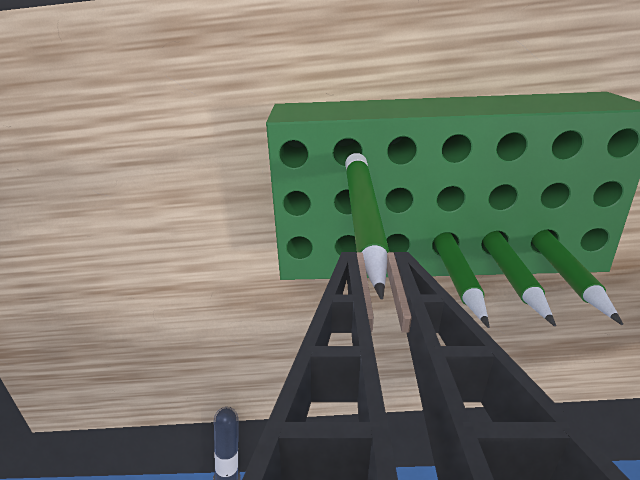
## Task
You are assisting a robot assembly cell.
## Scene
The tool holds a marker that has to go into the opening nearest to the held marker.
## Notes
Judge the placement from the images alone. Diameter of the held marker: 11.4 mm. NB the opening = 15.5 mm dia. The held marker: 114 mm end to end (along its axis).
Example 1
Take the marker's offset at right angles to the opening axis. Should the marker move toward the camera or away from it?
toward
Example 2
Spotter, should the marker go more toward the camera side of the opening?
Yes
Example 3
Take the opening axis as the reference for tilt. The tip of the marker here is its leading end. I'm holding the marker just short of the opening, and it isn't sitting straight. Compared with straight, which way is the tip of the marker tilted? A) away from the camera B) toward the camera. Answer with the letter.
B
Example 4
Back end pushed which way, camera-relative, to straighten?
Toward the camera.
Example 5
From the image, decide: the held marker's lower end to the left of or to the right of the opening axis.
right
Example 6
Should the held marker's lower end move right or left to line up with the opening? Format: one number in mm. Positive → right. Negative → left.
-3
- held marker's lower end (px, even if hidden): (356, 162)
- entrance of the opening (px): (347, 152)
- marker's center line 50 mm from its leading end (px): (364, 205)
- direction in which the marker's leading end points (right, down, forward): [0.01, -0.51, 0.86]
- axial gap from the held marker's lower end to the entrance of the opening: 4 mm
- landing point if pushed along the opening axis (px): (355, 160)
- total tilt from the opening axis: 3 deg
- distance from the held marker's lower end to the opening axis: 6 mm
